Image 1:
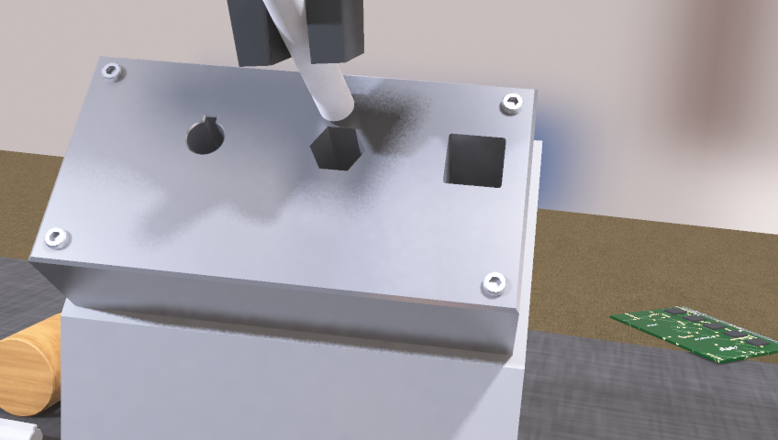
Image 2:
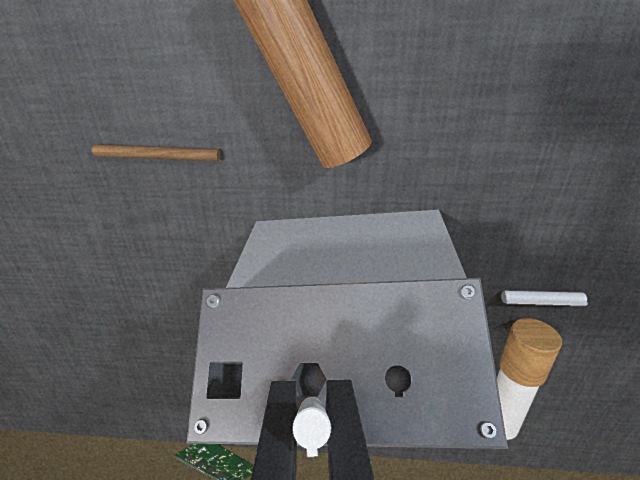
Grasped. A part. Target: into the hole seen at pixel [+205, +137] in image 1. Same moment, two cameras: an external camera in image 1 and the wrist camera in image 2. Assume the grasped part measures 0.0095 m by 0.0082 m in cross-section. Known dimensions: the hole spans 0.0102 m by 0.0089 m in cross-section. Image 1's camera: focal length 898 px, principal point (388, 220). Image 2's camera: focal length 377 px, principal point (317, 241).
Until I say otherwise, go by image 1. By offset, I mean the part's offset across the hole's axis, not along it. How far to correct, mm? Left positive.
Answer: 31.0 mm
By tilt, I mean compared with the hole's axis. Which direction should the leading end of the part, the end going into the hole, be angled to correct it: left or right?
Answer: left
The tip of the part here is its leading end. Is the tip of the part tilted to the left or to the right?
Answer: The tip is tilted to the right.
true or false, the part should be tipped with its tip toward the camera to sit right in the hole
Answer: false
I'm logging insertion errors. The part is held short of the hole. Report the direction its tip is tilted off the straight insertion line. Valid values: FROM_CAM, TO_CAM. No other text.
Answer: TO_CAM
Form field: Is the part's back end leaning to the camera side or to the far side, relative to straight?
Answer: The back end leans 5° to the far side.
